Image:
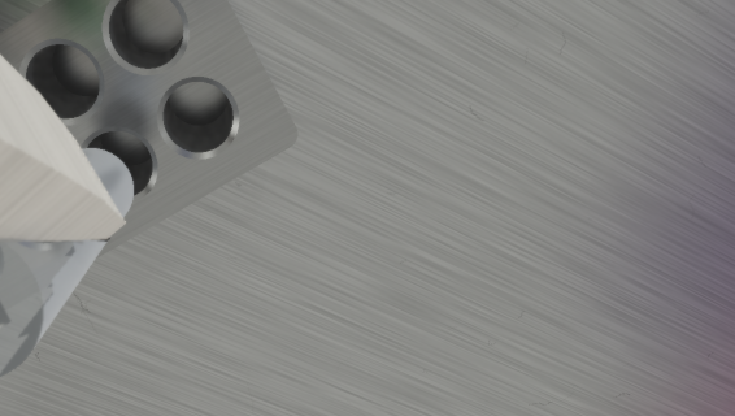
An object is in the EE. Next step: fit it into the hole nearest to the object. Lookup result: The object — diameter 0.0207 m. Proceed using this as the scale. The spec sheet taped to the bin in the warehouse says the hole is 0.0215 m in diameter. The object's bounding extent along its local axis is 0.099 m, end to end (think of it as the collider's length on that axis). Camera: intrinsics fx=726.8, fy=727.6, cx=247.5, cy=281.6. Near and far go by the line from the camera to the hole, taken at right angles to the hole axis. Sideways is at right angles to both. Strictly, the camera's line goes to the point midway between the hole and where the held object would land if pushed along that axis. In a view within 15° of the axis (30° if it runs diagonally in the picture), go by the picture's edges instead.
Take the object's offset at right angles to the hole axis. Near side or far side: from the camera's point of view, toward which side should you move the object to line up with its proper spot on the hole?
Far side
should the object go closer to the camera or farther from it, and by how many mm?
farther from the camera, 3.3 mm
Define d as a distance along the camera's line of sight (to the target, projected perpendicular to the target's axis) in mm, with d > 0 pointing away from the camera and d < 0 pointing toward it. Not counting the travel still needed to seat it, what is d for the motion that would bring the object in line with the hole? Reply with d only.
3.3
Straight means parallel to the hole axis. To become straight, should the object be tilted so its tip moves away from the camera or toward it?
It should be tilted so its tip moves toward the camera.
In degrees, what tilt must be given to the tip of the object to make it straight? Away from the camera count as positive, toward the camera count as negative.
-6°
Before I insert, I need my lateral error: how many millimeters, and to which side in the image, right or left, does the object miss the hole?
3.5 mm, left
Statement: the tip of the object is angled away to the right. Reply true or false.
true
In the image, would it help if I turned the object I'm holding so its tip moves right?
No
